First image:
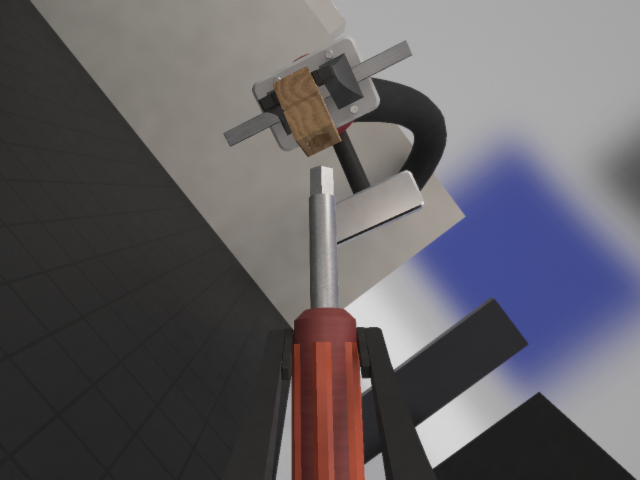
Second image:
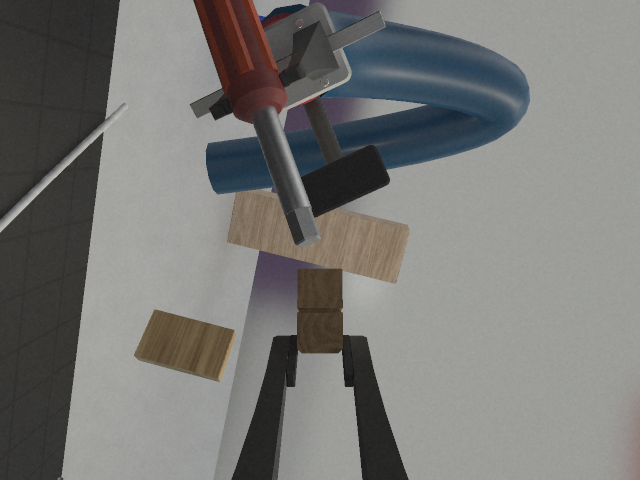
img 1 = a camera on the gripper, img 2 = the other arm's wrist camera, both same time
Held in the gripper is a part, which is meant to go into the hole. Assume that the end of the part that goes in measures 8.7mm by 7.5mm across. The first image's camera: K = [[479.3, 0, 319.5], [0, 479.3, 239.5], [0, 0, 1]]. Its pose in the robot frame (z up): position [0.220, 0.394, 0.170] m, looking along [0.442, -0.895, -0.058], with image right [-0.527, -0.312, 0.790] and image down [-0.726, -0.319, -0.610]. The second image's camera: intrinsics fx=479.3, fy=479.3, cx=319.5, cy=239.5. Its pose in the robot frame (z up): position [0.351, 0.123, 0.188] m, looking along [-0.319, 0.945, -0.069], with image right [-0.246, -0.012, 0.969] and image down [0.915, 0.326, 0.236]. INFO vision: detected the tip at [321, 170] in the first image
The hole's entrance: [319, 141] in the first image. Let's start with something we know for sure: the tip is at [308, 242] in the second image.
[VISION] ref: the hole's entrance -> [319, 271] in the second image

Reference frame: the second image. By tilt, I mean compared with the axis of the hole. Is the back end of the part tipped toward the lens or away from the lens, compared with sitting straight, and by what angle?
Away from the lens, 4°
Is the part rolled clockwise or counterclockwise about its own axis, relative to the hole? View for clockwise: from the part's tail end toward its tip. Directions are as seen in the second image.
clockwise
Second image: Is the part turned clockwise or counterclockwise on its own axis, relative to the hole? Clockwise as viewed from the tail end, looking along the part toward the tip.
clockwise
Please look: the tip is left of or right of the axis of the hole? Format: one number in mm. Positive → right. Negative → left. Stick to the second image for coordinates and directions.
-3.4
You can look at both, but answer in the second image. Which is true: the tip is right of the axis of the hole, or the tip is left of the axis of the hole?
left
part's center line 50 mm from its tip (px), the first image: [325, 323]
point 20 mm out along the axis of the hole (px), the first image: [341, 193]
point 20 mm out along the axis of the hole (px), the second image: [319, 208]
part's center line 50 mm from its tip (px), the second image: [259, 103]
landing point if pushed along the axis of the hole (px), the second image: [308, 270]
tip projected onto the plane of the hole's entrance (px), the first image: [312, 148]
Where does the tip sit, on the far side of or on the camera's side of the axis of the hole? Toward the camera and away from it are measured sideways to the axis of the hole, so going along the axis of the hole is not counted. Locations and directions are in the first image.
far side
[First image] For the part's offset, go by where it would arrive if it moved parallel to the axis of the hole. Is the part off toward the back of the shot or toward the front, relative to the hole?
Toward the back
